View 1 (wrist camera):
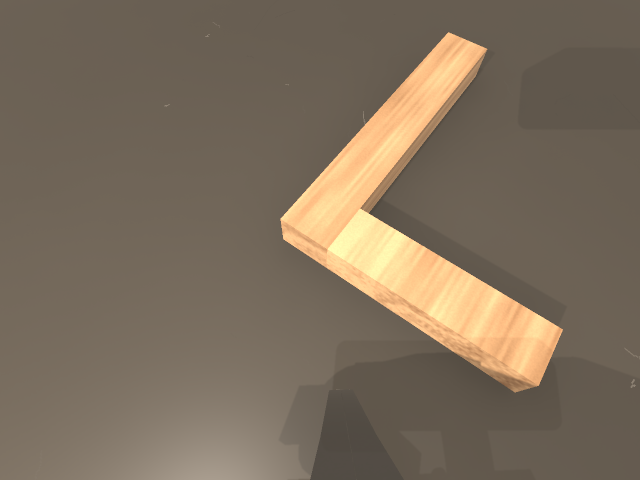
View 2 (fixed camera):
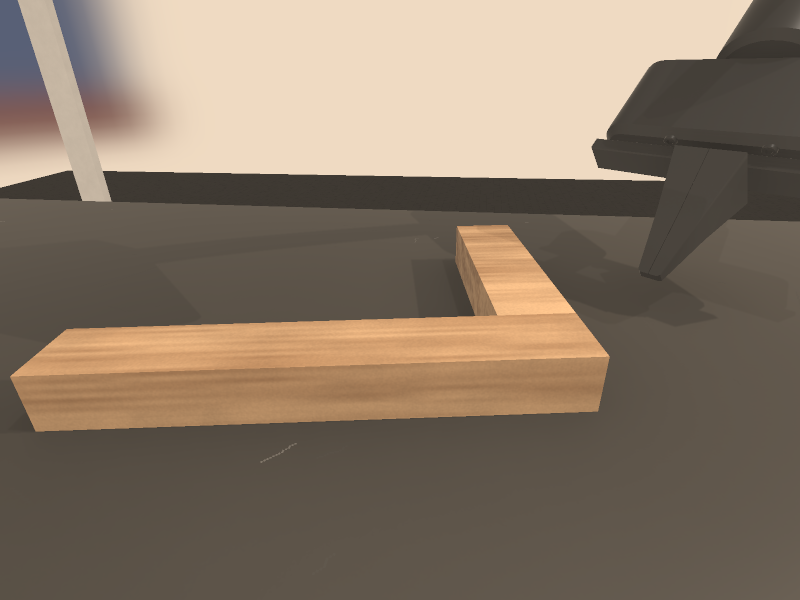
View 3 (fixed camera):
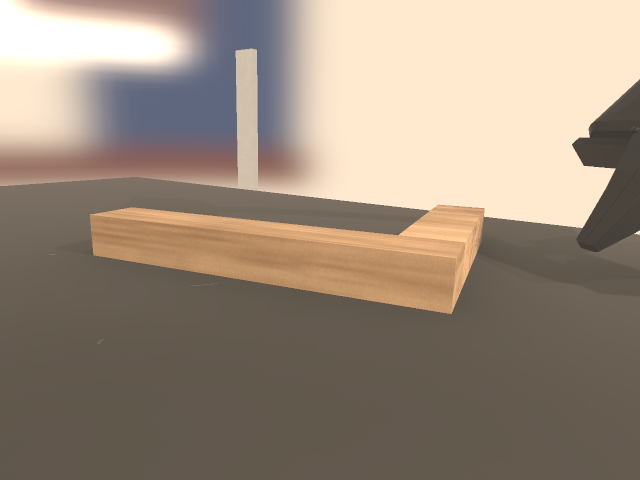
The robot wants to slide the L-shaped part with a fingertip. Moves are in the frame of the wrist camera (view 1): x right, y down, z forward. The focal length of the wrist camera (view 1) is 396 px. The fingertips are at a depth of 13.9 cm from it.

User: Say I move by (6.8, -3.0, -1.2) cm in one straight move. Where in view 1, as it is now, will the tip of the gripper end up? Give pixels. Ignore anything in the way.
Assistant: (555, 314)

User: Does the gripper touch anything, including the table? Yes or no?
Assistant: No
